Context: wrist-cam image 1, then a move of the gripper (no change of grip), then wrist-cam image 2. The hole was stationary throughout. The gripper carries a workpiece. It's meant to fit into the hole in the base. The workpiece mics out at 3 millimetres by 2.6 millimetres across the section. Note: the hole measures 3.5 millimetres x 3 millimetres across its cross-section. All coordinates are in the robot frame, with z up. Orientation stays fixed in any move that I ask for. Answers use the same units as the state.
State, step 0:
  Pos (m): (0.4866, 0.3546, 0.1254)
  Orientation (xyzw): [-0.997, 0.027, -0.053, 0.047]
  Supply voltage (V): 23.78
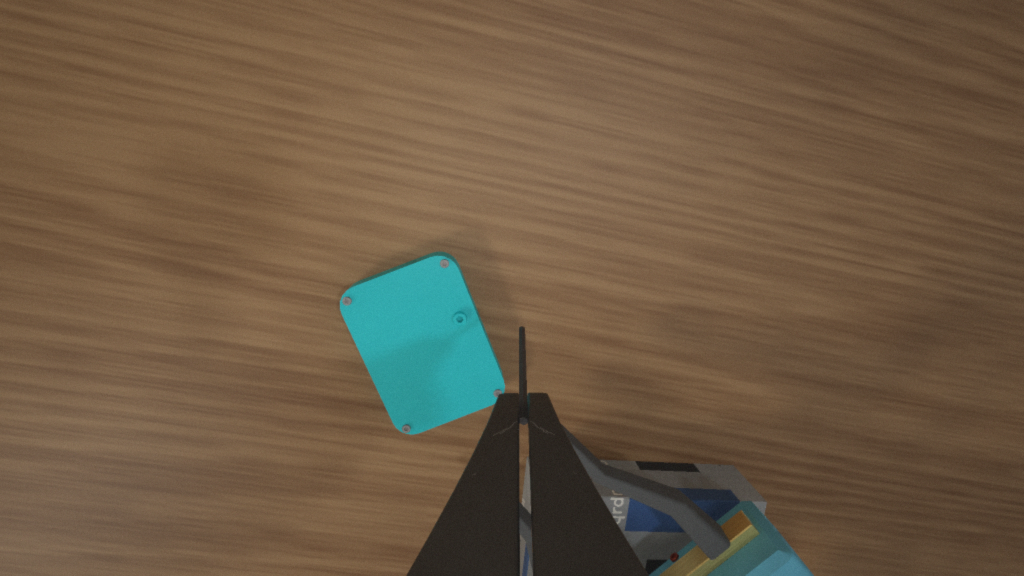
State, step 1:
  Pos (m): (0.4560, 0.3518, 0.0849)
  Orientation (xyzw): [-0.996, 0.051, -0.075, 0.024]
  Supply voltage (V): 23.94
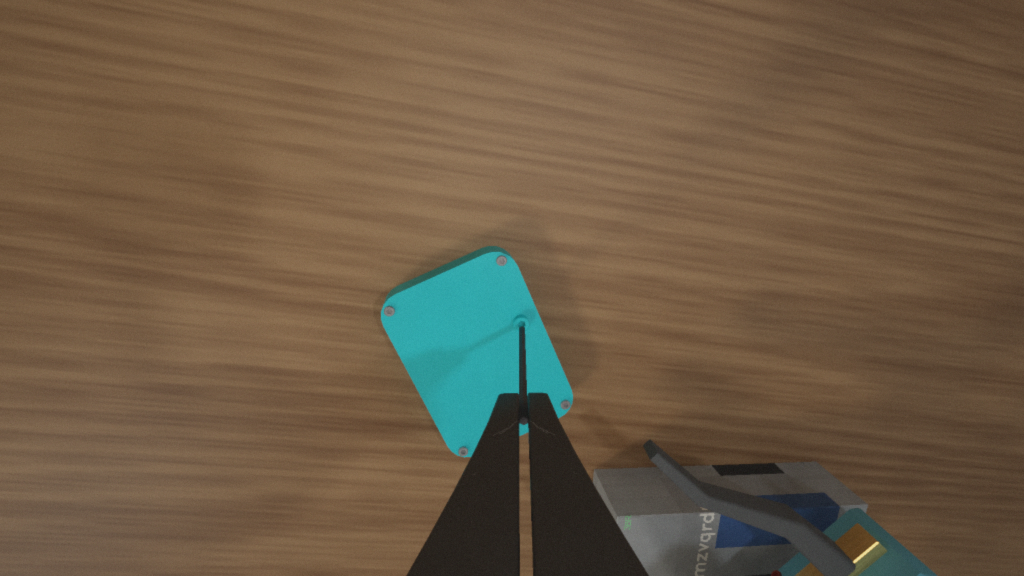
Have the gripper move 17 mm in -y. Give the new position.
(0.4560, 0.3348, 0.0849)
